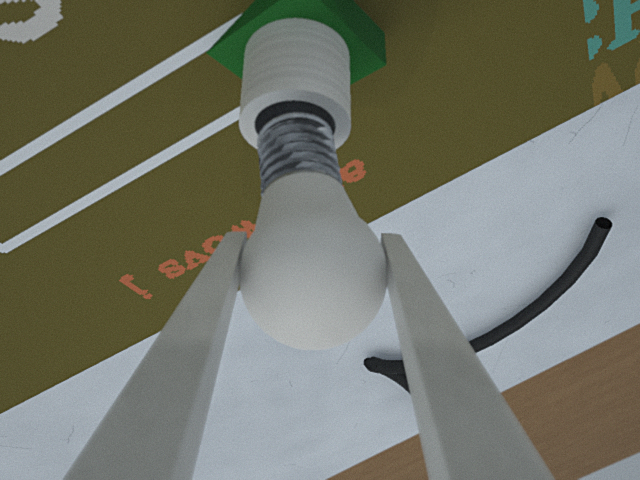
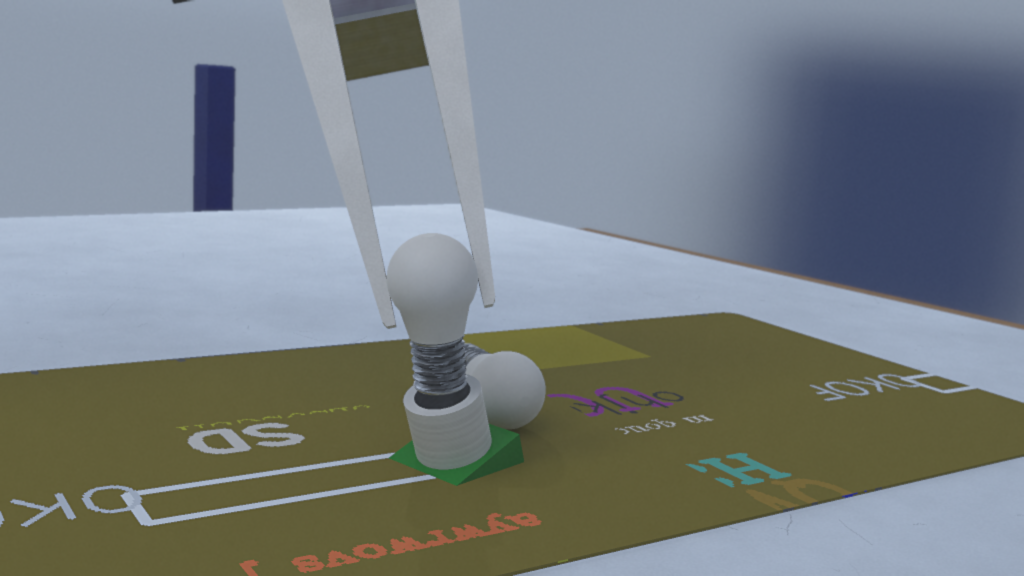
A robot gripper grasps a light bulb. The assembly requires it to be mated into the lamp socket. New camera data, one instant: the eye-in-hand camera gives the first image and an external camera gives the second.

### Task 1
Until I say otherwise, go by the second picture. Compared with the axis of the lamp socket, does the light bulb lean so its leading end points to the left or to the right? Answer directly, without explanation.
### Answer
left
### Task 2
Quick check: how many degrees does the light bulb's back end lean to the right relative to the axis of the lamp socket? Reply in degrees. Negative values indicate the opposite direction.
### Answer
+7.2
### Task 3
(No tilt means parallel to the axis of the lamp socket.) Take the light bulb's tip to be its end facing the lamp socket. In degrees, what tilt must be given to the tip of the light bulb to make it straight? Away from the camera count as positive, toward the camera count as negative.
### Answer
+6.7°
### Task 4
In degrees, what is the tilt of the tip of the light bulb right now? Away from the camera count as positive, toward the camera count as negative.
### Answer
-6.7°
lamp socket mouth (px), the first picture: (295, 127)
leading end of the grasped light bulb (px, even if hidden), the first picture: (295, 138)
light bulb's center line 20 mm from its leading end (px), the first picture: (304, 211)
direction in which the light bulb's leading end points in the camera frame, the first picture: [-0.12, -0.82, 0.56]
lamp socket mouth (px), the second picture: (442, 393)
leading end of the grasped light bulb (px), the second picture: (440, 385)
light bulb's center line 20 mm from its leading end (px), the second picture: (436, 324)
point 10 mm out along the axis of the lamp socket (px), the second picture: (436, 366)
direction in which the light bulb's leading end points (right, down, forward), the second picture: [0.05, 0.95, 0.32]
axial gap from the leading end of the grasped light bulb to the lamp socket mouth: 3.1 mm
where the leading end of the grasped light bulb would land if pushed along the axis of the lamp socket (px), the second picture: (442, 393)
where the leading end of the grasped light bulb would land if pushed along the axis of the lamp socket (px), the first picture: (295, 127)
